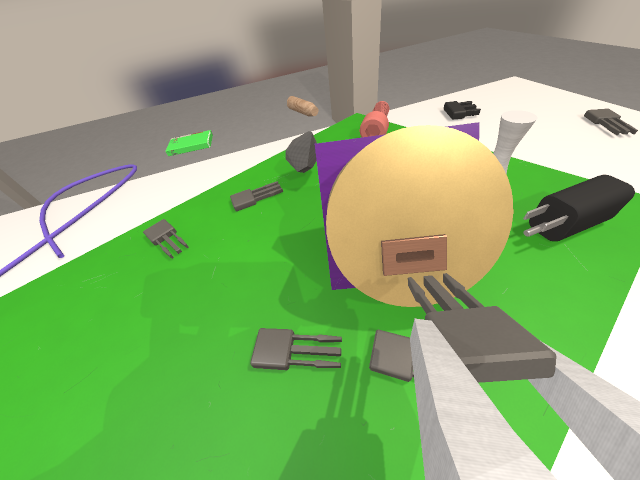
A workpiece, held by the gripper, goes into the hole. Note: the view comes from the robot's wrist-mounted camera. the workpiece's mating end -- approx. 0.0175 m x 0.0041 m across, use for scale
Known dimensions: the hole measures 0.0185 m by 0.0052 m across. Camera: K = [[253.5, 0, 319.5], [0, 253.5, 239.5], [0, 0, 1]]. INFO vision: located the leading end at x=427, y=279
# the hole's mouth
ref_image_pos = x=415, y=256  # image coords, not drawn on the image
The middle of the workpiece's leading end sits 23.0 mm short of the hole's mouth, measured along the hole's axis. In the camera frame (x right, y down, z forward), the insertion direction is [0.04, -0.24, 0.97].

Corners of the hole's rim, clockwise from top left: x=395, y=253, x=434, y=249, x=434, y=259, x=396, y=263
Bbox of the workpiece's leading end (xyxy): [407, 273, 447, 286]
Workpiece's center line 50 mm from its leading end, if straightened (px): x=512, y=370
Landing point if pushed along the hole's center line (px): x=410, y=261
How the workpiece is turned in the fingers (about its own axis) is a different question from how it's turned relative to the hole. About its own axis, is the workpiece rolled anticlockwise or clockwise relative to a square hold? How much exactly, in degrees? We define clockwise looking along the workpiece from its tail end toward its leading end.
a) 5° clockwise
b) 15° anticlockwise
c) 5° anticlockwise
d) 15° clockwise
b
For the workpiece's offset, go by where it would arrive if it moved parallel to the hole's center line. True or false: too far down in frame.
True
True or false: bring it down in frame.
False
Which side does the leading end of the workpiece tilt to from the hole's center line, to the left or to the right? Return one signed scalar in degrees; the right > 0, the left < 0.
1
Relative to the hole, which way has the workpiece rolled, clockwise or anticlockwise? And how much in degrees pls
Anticlockwise, 2°
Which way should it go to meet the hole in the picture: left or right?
Right
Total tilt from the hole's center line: 1°
